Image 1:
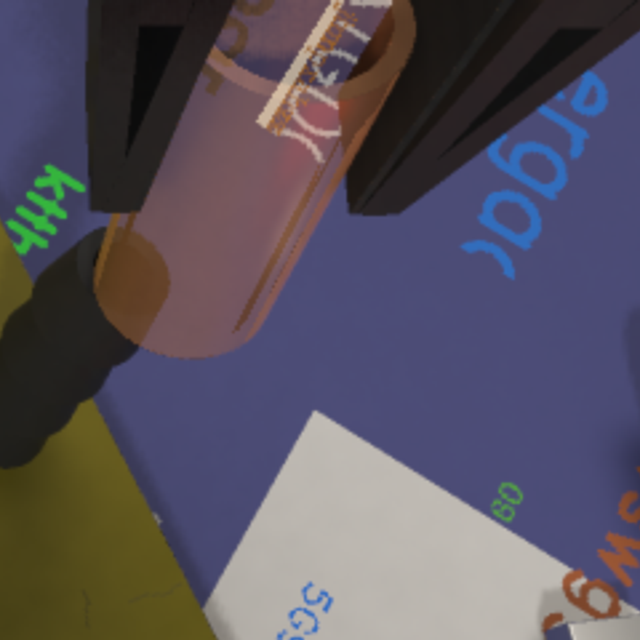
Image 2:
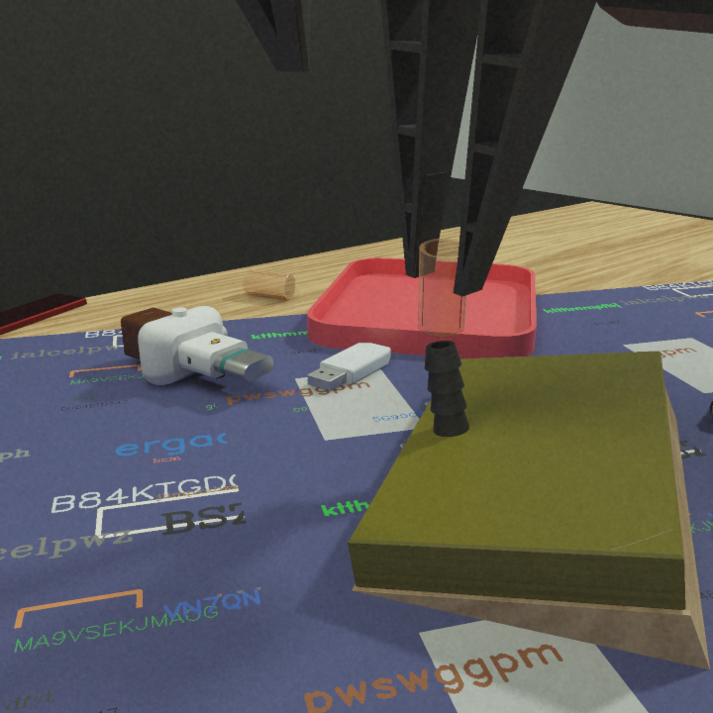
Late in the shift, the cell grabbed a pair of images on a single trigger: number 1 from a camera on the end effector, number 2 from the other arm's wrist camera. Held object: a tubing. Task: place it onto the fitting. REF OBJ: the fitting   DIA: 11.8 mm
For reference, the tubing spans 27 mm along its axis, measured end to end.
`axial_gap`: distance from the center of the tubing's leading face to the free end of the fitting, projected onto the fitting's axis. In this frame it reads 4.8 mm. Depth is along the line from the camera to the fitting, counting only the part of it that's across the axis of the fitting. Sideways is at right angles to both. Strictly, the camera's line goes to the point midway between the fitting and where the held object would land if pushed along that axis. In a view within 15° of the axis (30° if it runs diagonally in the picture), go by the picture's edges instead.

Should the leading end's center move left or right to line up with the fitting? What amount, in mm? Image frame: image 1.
Left, 4.7 mm
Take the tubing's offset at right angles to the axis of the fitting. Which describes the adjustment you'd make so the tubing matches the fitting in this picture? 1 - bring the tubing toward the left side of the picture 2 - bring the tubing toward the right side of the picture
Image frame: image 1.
1
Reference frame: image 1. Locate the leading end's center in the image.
[181, 287]
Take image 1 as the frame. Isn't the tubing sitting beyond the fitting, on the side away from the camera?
No
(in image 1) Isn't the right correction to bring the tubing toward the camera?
No
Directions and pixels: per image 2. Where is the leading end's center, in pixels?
[441, 325]
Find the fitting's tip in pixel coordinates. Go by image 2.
[440, 345]
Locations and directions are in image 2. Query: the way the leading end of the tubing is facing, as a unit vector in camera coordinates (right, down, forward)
[0.02, 0.85, 0.53]
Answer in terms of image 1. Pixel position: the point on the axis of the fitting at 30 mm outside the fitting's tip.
[347, 3]
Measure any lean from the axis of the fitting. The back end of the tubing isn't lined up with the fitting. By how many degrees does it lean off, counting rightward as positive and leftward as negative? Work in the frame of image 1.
-14°
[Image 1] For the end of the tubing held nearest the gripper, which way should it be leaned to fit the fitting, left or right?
right
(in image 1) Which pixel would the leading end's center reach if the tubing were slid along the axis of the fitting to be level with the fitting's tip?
[152, 318]
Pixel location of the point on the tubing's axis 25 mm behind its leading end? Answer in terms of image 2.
[444, 253]
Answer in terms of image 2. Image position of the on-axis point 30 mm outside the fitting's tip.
[427, 251]
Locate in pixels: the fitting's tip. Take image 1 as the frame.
[123, 270]
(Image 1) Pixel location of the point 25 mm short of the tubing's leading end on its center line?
[287, 35]
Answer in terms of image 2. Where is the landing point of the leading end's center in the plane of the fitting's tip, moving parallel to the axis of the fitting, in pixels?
[442, 340]
